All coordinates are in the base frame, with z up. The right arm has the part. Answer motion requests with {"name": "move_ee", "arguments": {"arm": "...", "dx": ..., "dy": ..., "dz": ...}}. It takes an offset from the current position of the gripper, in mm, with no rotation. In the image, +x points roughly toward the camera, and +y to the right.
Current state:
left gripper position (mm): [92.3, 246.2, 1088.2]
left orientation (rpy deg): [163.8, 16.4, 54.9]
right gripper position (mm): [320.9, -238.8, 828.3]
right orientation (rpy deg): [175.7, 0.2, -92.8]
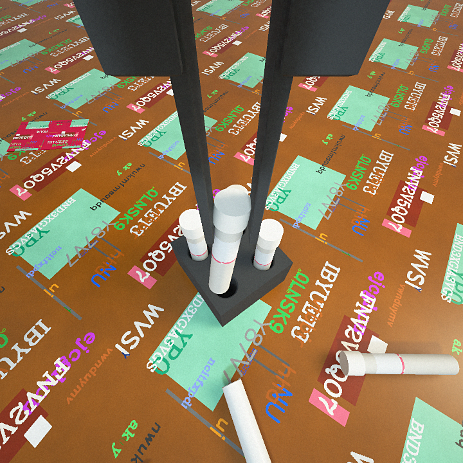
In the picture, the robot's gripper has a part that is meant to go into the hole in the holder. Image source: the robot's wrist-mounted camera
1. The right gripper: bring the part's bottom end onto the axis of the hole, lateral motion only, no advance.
{"name": "move_ee", "arguments": {"arm": "right", "dx": -5.0, "dy": 4.0, "dz": 0.0}}
